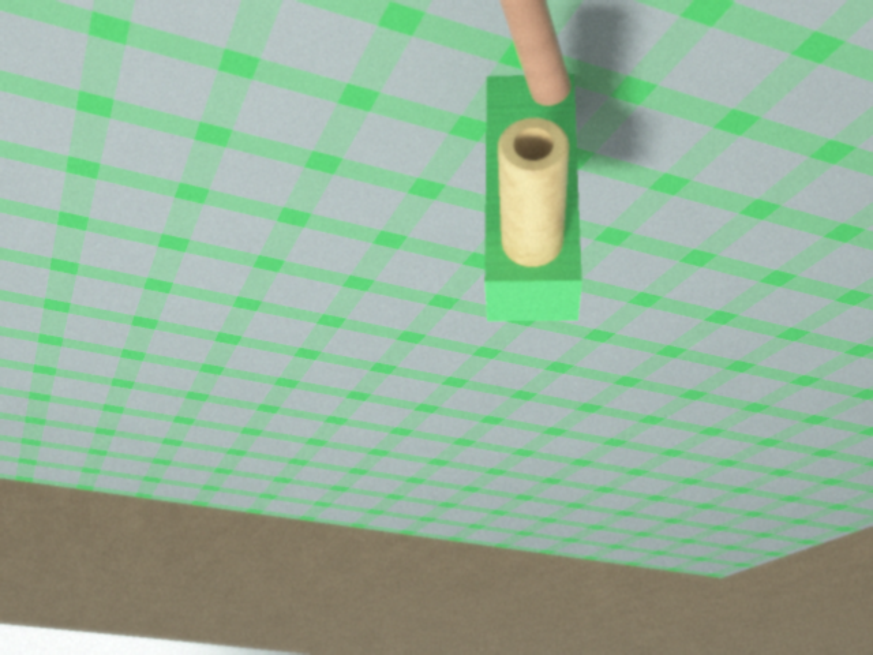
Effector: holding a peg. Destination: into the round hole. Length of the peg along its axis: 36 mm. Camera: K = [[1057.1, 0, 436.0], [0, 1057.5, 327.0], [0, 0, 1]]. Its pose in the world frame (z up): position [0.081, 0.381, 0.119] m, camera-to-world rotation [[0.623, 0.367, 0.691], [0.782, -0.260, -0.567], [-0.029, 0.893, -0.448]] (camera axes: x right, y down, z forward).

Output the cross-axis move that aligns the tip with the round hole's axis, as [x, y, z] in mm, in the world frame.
[-1.2, -1.8, -0.7]
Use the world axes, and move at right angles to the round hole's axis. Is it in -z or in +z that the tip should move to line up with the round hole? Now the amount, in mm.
-z, 0.7 mm
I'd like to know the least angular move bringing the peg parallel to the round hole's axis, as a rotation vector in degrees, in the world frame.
[0, 0, -13]
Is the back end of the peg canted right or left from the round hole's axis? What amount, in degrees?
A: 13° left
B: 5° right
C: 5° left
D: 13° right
A
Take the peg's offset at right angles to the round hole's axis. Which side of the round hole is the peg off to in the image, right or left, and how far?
Right, 2.2 mm
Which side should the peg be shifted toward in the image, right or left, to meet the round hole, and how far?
Left, 2.2 mm
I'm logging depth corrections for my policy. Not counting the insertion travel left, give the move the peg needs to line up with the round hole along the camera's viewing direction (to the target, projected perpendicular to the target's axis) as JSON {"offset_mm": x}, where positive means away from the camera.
{"offset_mm": 0.6}
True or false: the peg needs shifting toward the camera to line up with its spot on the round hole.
False
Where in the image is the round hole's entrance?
(533, 144)
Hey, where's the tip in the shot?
(551, 92)
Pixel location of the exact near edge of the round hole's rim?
(533, 161)
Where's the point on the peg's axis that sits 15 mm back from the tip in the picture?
(525, 8)
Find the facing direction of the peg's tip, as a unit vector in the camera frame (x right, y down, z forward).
[0.29, 0.44, 0.85]
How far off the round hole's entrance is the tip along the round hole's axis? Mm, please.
11.7 mm
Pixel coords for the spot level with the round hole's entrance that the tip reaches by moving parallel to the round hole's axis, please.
(550, 148)
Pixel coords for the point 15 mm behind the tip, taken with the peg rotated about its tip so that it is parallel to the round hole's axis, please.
(554, 5)
